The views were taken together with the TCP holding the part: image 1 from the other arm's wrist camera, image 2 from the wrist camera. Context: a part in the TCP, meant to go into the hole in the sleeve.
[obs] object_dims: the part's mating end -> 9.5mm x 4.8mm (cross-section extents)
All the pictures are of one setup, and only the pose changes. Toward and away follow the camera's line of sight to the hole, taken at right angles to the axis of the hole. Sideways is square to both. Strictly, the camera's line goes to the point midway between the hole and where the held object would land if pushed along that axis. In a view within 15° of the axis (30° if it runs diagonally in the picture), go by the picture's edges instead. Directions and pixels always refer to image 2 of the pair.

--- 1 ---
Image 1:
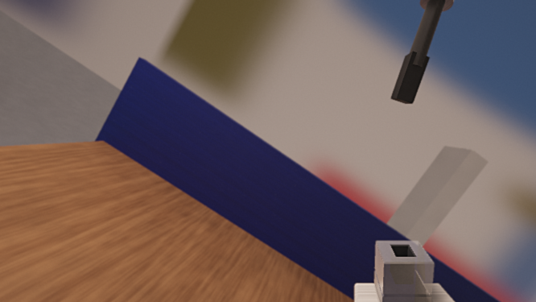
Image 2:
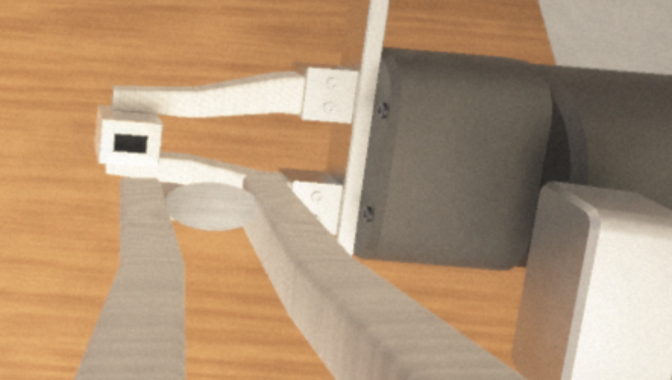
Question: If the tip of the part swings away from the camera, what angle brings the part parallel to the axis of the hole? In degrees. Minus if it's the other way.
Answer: -15
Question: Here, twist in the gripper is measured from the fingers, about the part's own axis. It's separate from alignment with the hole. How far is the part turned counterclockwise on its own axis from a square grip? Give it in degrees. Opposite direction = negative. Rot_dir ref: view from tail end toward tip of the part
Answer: -4
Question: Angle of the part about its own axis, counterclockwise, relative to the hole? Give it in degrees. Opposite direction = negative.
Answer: 1
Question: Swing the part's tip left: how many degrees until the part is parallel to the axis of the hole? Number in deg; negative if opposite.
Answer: -9

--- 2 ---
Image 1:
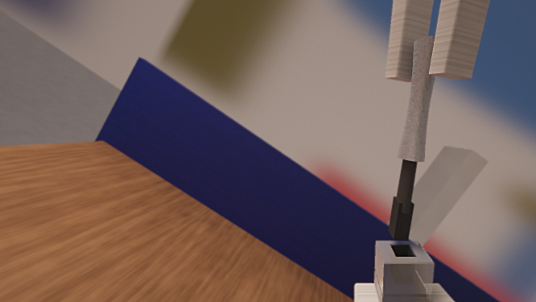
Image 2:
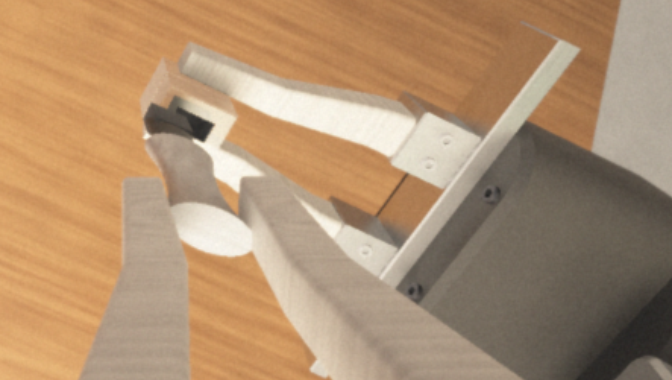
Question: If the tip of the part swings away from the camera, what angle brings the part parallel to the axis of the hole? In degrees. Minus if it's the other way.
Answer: -5
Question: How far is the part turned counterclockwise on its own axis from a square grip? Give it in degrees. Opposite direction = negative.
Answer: -24
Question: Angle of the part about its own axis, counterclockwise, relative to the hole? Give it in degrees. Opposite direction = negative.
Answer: 1
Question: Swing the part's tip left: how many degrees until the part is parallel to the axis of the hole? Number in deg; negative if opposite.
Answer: -4

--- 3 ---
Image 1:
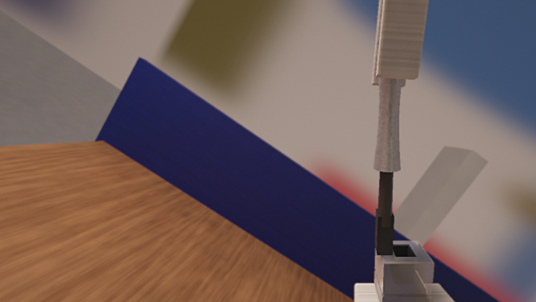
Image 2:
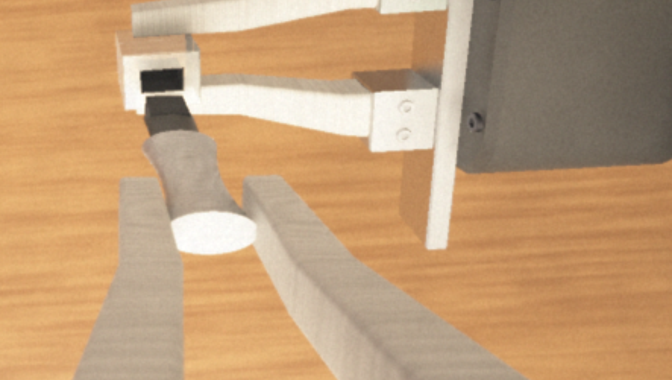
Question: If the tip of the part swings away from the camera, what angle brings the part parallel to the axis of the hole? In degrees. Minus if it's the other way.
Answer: 0
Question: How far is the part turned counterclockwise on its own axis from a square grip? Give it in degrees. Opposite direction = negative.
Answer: 0
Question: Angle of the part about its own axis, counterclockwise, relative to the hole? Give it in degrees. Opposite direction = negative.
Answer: -4
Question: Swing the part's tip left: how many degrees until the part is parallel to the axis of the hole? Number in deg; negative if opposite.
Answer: 0

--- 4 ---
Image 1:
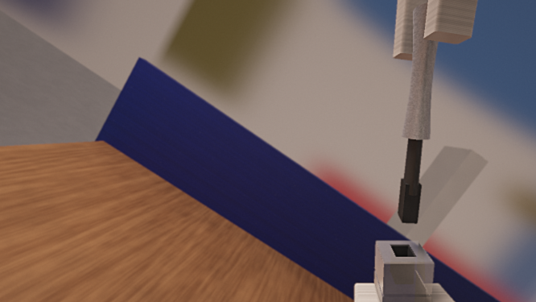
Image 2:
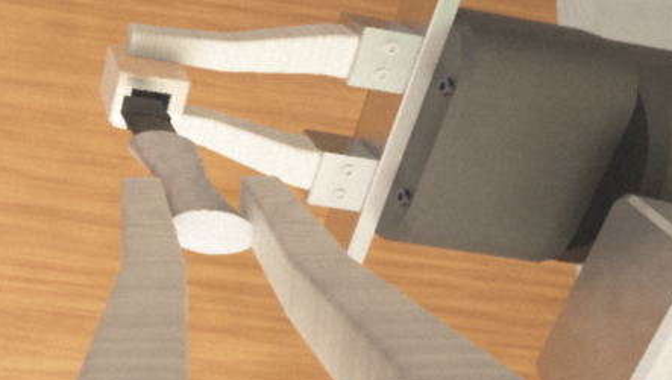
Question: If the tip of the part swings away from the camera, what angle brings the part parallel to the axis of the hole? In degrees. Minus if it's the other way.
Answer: 0
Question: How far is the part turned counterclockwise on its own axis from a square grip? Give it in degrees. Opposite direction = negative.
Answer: -13
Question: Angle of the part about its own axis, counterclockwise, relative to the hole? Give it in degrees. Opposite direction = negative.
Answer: -2
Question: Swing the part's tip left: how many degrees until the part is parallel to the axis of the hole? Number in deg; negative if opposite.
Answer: -3
